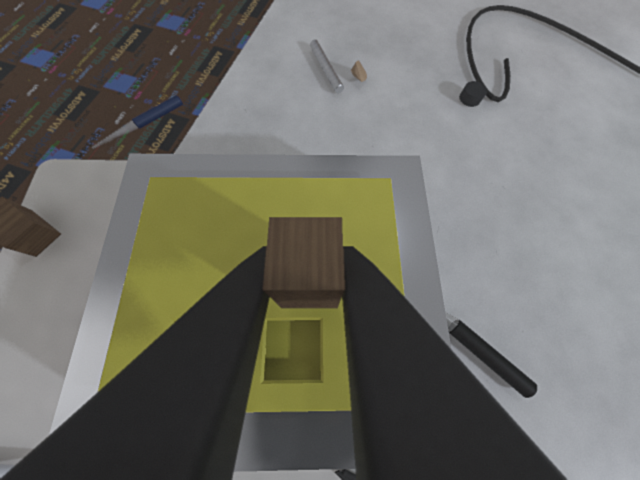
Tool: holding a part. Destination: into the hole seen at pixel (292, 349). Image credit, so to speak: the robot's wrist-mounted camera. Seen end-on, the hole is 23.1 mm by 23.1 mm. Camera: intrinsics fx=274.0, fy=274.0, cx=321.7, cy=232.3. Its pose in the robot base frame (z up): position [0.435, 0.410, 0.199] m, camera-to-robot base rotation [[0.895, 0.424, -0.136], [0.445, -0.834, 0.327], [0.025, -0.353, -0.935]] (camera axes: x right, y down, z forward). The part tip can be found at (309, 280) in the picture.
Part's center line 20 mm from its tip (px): (307, 266)
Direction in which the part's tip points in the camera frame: [0.00, 0.39, 0.92]
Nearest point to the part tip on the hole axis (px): (290, 350)
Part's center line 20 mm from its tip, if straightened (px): (308, 269)
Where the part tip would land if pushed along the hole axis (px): (310, 285)

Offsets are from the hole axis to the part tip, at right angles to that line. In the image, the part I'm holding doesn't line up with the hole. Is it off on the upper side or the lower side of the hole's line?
upper

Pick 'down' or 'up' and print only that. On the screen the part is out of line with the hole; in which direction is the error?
up

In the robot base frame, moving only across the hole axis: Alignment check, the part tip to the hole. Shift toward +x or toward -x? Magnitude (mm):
5.5 mm +x

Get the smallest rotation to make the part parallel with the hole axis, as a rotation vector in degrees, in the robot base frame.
[2, 2, 0]

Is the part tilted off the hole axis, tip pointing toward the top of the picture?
No

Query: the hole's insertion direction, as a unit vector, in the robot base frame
[0.00, 0.00, -1.00]

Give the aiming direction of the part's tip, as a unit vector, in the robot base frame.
[0.04, -0.03, -1.00]
